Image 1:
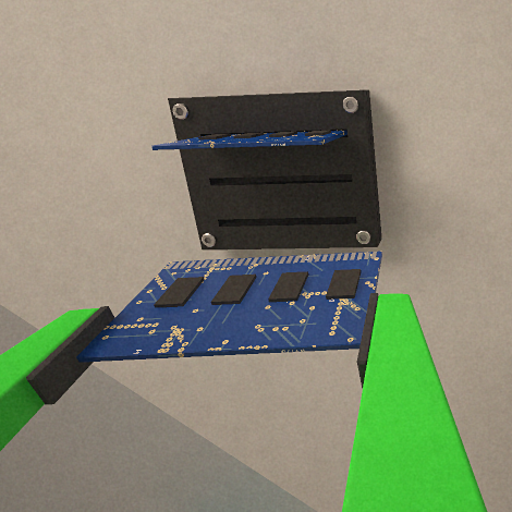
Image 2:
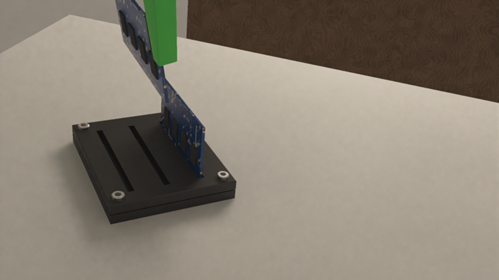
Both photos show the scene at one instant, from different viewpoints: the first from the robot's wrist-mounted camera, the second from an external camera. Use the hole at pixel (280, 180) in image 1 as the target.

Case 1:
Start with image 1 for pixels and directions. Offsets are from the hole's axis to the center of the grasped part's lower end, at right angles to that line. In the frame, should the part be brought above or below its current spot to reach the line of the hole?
Above

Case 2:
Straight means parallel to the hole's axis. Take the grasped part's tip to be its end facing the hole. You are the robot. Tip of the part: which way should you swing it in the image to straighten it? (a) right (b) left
a

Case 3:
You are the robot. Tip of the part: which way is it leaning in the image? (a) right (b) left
b

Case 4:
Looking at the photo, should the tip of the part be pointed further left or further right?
It should be pointed further right.

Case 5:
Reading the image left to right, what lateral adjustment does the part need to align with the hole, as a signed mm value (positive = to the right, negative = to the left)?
-24.7 mm

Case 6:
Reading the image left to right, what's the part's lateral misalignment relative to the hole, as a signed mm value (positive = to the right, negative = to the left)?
+24.7 mm

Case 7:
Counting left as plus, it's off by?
-24.7 mm

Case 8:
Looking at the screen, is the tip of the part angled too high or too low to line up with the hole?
Too high

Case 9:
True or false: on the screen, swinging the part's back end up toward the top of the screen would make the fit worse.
False
